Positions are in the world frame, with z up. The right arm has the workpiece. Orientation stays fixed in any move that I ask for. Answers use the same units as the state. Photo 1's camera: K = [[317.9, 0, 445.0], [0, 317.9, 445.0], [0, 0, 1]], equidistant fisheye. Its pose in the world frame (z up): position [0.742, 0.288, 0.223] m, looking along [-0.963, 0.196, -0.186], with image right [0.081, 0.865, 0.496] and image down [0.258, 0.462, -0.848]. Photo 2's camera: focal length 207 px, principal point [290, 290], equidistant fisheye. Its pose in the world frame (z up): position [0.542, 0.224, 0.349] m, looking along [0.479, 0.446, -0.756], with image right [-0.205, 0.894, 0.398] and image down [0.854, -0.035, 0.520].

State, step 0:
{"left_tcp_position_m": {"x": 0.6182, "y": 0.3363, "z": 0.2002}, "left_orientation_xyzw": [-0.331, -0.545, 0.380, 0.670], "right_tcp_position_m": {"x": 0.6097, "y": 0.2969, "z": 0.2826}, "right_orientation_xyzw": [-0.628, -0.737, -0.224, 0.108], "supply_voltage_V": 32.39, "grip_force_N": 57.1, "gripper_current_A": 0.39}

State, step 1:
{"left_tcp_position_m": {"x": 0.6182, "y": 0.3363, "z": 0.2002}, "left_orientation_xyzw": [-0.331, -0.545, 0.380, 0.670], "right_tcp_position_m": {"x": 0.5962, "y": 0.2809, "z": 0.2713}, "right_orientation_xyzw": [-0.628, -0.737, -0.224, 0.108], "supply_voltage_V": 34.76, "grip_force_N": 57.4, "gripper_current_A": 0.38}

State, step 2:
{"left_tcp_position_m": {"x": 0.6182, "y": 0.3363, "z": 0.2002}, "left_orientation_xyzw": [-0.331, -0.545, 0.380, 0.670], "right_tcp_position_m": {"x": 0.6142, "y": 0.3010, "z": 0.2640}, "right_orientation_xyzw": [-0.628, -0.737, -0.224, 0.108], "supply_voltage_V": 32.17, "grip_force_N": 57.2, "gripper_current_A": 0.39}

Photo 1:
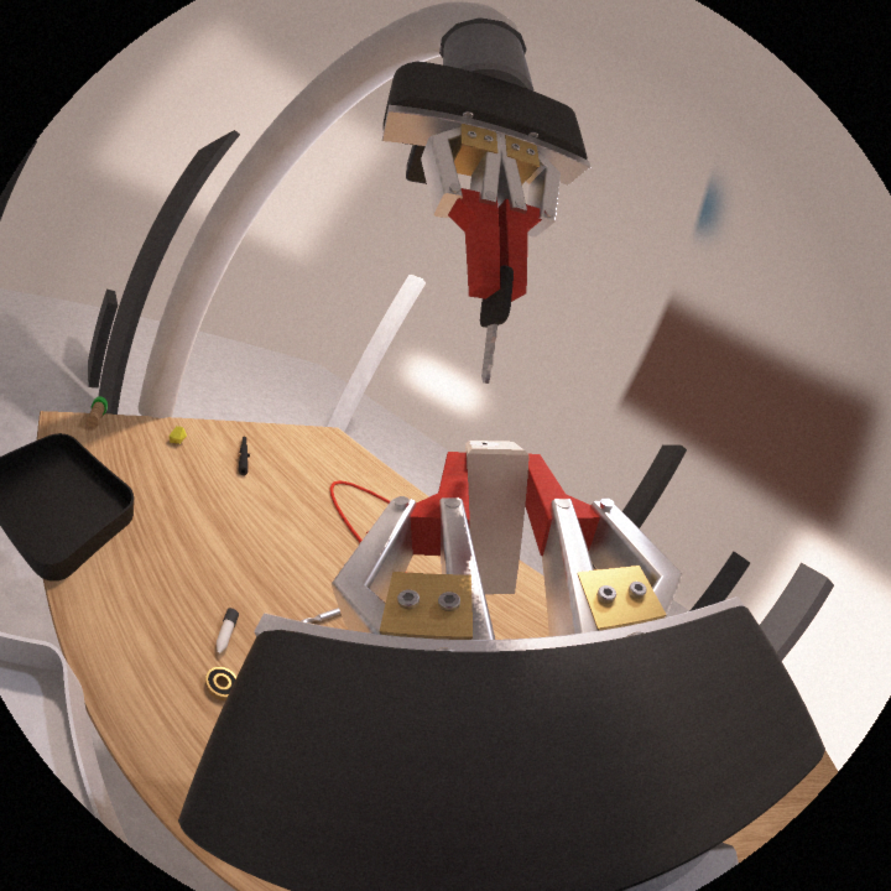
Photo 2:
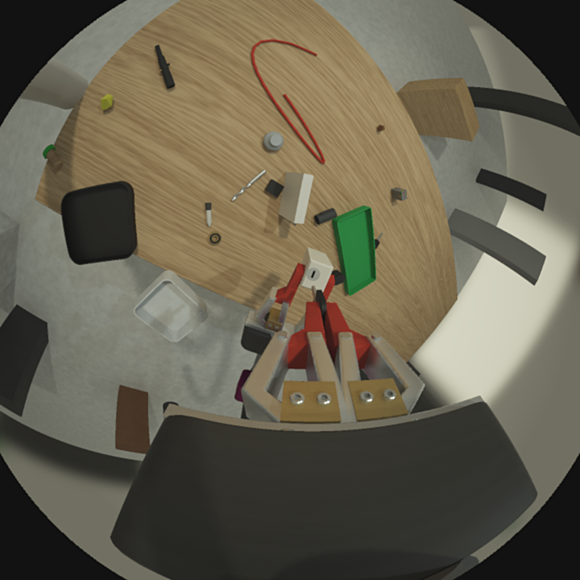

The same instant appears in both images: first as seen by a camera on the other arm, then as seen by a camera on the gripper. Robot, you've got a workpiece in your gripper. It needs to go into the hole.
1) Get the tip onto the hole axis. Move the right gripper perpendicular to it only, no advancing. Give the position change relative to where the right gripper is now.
{"x": -0.0037, "y": 0.0012, "z": 0.0001}

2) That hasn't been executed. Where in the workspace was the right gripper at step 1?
{"x": 0.5962, "y": 0.2809, "z": 0.2713}
